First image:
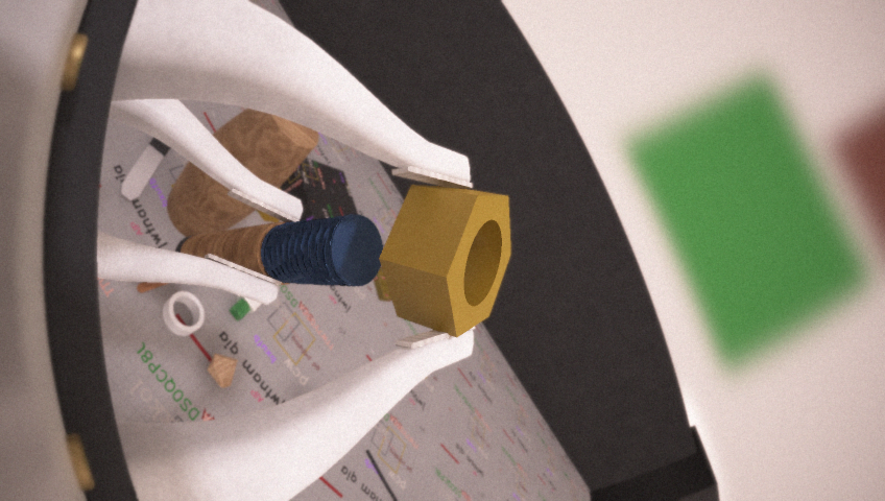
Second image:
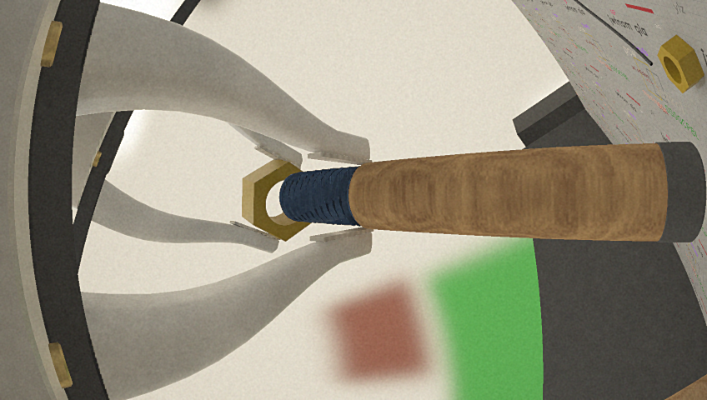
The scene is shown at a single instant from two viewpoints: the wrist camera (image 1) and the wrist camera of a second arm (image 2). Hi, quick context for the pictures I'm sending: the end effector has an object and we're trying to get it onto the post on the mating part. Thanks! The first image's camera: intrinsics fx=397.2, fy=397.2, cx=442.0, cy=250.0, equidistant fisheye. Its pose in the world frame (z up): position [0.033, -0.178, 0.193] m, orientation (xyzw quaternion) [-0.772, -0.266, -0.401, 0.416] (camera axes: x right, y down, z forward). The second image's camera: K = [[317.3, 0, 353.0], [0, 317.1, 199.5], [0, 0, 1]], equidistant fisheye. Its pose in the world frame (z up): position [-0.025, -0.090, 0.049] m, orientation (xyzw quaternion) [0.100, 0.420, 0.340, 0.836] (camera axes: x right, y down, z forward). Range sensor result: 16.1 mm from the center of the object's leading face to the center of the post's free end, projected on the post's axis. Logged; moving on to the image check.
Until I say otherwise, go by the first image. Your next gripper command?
Tilt the object's rear end 14° toward the top of the picture and 5° nearer to the camera, pivoting on its leading end. Shift the object 6.7 mm nearer to the camera. Then push it straight on.

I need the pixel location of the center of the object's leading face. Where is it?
[423, 248]

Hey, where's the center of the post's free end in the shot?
[360, 250]

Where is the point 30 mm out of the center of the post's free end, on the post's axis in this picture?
[456, 246]

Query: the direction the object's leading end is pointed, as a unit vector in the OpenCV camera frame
[-0.86, -0.21, 0.46]

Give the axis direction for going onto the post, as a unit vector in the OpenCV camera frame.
[-0.83, 0.03, 0.56]

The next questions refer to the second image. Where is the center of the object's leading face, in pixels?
[287, 202]

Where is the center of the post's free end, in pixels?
[298, 197]

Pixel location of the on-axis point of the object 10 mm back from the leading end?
[278, 198]

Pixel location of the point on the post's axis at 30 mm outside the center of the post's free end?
[259, 197]

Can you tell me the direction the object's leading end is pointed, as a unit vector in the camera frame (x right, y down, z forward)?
[0.60, 0.18, -0.78]

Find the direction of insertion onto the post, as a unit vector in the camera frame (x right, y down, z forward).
[0.74, 0.00, -0.67]

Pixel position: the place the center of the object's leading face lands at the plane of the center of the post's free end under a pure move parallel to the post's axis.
[310, 202]

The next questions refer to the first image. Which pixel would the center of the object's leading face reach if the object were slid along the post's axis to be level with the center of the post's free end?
[377, 250]

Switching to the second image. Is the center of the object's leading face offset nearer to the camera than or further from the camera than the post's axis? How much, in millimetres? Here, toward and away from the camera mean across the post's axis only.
6.3 mm further

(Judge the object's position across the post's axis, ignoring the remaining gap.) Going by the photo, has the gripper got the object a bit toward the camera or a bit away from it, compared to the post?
A bit away from the camera, 6.3 mm.
